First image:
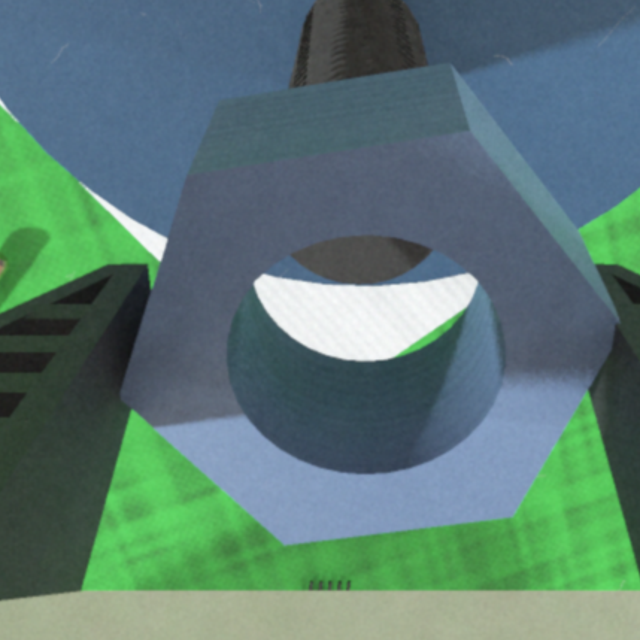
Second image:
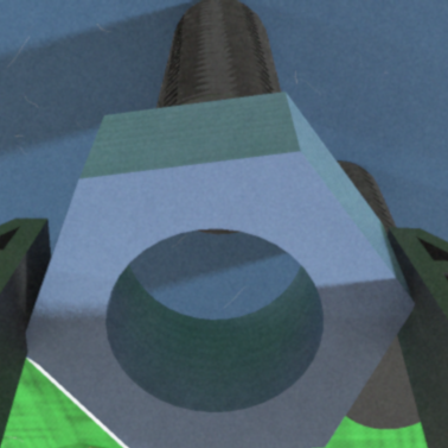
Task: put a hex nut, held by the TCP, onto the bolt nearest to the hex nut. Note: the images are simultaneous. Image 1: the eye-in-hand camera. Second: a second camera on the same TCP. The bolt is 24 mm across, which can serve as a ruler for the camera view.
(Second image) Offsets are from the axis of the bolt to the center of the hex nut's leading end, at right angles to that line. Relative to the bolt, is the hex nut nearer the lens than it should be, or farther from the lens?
Farther
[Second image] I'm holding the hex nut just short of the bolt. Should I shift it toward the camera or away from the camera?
I should shift it toward the camera.
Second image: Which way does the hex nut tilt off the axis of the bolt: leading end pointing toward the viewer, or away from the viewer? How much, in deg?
0 degrees
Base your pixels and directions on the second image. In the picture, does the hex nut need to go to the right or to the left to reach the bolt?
It needs to go to the right.
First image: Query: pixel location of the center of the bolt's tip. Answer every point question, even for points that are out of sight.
[359, 204]
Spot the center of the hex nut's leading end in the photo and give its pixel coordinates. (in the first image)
[365, 261]
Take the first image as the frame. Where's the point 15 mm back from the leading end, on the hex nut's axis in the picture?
[366, 332]
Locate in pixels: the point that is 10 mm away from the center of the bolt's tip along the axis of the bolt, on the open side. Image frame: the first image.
[359, 237]
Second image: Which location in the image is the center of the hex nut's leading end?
[215, 243]
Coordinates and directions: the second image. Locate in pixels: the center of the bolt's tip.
[220, 169]
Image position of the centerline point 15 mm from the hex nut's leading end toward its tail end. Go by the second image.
[214, 301]
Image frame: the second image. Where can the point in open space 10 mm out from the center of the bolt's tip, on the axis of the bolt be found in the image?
[220, 195]
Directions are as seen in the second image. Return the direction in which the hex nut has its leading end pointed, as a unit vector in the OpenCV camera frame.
[0.00, -0.50, 0.86]
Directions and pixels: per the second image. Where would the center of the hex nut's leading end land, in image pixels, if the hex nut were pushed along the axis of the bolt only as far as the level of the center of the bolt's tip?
[215, 182]
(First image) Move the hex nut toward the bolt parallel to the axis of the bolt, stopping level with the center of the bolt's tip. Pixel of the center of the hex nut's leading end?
[365, 187]
